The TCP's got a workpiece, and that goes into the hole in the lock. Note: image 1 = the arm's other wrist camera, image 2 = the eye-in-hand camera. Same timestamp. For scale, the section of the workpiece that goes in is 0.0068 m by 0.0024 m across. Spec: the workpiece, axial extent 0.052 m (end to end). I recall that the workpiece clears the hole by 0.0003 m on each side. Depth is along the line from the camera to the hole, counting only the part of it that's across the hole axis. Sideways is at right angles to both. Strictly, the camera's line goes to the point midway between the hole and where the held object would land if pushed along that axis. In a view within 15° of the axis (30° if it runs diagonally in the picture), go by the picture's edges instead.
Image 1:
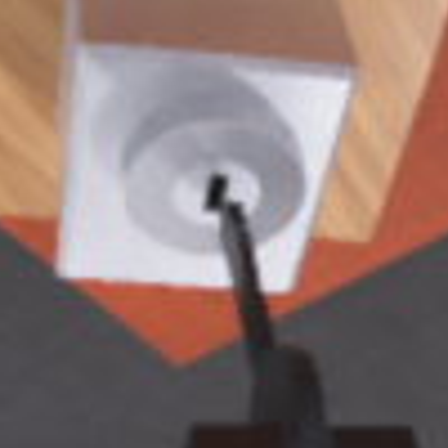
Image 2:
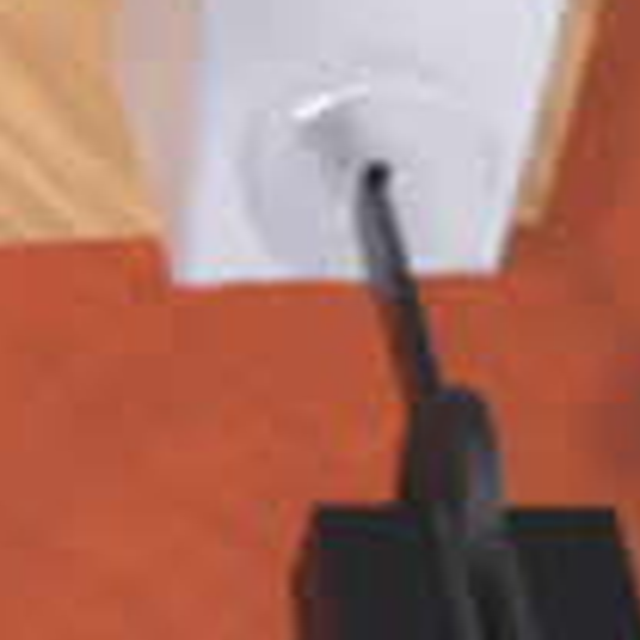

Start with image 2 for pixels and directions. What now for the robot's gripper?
Tilt the workpiece's back end 5.5 degrees right, pivoting on its tip. Shift the workpiece 1.2 mm right and 1.3 mm to the far side. Then push it straight in.
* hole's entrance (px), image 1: [216, 193]
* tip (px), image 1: [227, 205]
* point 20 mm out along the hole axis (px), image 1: [228, 295]
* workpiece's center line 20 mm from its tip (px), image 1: [253, 304]
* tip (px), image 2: [364, 193]
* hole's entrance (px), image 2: [374, 188]
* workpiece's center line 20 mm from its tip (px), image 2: [401, 328]
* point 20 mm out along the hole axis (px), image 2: [429, 313]
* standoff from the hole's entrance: 1.7 mm
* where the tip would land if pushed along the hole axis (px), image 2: [360, 184]
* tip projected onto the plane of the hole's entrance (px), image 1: [226, 197]
